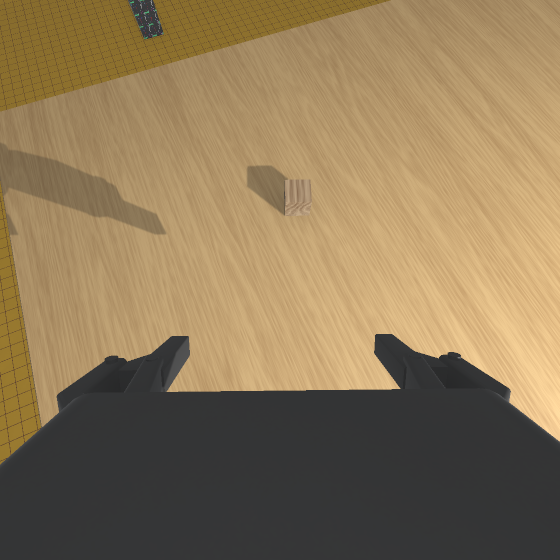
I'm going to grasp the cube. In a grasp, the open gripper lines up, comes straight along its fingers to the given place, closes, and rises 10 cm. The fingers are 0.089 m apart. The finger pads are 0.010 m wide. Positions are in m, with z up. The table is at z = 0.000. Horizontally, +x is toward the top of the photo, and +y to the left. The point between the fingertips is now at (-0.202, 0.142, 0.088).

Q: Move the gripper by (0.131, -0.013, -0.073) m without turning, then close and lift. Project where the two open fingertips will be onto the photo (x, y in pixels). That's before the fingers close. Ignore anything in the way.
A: (243, 199) and (347, 198)

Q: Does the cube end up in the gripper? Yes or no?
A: Yes

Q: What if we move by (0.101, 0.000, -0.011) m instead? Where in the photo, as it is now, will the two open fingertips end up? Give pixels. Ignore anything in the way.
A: (210, 182) and (352, 182)

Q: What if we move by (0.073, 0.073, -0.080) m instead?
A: (134, 265) and (244, 264)
